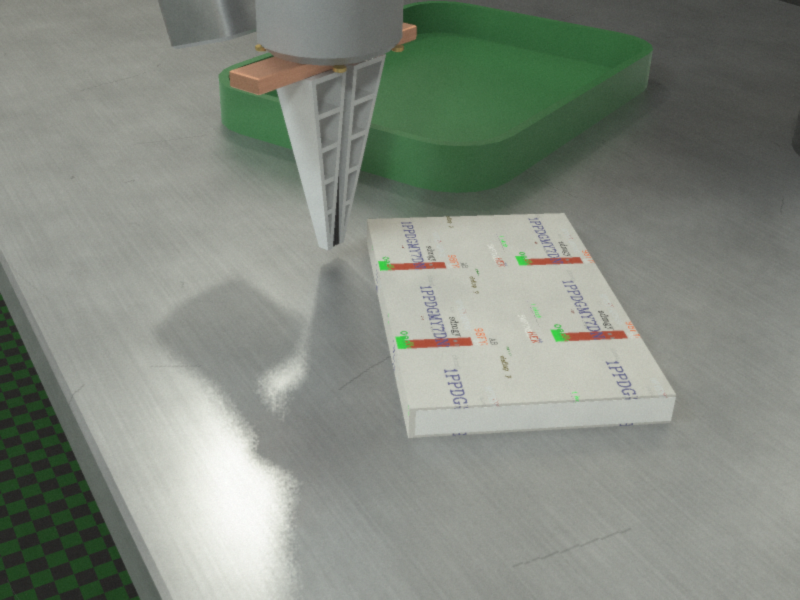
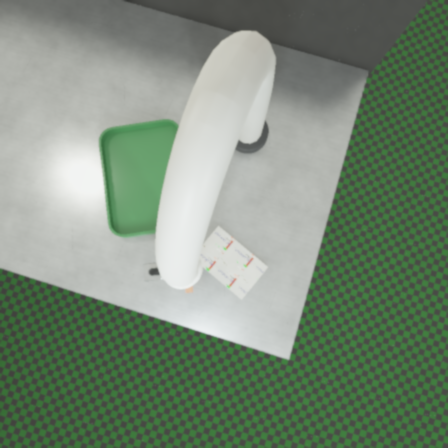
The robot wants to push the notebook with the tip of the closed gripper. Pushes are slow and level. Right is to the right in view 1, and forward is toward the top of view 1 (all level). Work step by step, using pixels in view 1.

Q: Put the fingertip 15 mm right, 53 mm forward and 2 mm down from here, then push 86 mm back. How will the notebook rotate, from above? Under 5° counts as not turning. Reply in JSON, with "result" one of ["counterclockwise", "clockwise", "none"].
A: Center of mass: [498, 307]
Path: [370, 195] to [363, 287]
Looking along the push, its line passes 51 mm right of the center of mass.
Pushing on the right turns it counterclockwise.
Answer: {"result": "counterclockwise"}
